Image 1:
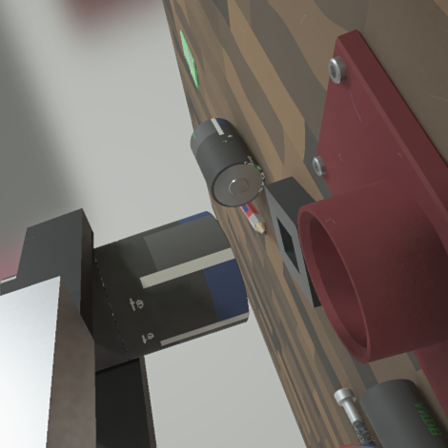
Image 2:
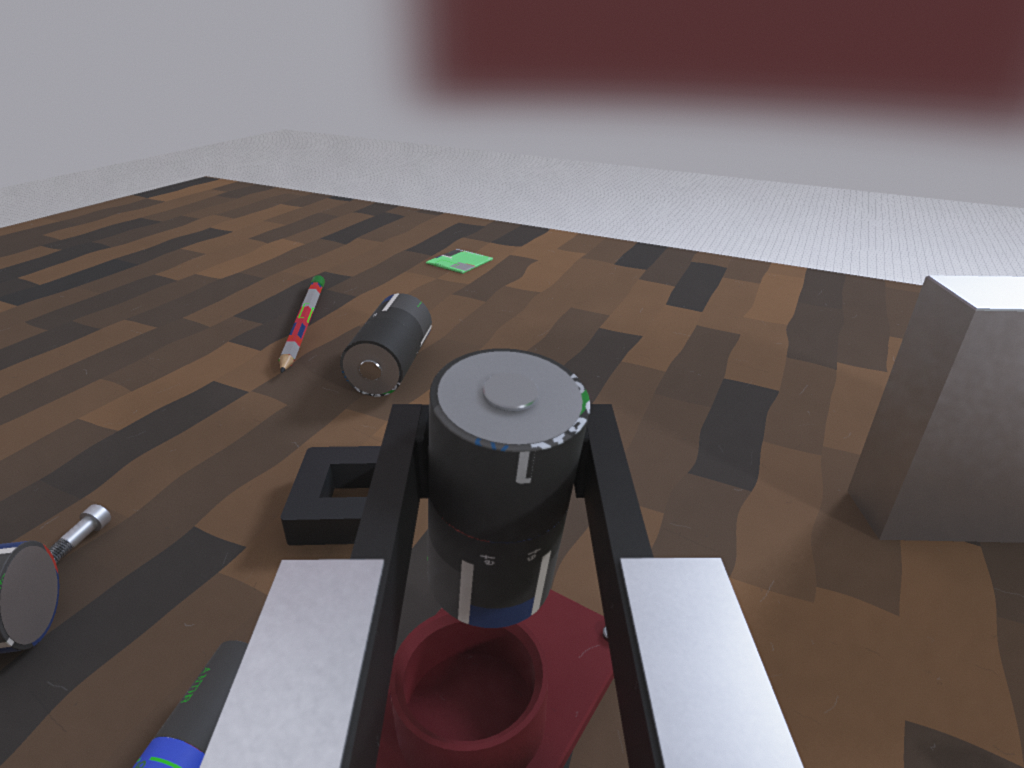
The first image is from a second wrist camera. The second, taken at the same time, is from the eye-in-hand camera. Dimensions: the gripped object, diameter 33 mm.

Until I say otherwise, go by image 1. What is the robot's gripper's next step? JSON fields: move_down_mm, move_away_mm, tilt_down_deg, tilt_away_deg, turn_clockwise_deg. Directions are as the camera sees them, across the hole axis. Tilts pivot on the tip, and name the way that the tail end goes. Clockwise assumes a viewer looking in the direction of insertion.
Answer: {"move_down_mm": 12.6, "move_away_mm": -7.1, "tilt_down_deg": -1, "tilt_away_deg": 9, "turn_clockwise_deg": 0}
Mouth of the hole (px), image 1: (329, 283)
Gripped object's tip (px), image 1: (225, 265)
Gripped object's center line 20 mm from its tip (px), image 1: (157, 288)
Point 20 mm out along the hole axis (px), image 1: (252, 306)
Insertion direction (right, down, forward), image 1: [0.93, -0.32, -0.18]
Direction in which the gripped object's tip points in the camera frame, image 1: [0.95, -0.32, -0.03]
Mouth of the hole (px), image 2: (469, 671)
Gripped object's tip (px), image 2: (490, 571)
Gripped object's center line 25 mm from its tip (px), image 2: (497, 509)
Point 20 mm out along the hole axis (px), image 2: (467, 620)
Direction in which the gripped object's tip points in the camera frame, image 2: [-0.09, 0.78, 0.62]
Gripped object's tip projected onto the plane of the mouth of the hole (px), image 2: (490, 628)
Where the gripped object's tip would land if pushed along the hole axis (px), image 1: (306, 239)
